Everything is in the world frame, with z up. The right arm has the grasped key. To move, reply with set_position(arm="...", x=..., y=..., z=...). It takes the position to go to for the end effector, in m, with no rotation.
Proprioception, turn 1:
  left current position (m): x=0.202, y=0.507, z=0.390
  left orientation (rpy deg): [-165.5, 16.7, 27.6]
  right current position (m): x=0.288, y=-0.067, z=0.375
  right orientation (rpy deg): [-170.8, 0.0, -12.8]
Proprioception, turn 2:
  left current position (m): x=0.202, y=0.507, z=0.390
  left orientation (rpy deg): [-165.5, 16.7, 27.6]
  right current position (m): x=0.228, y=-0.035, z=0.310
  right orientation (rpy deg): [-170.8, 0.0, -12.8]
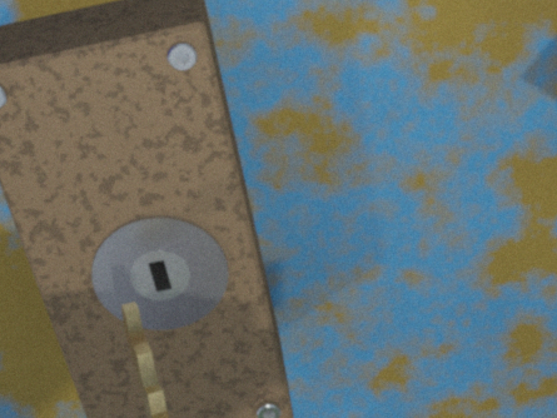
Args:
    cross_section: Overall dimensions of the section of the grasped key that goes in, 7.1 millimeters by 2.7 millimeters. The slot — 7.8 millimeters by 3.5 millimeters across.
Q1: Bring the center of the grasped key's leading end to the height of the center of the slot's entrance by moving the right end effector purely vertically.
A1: set_position(arm="right", x=0.228, y=-0.035, z=0.298)
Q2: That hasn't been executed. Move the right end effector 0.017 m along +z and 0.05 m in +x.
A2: set_position(arm="right", x=0.278, y=-0.035, z=0.327)
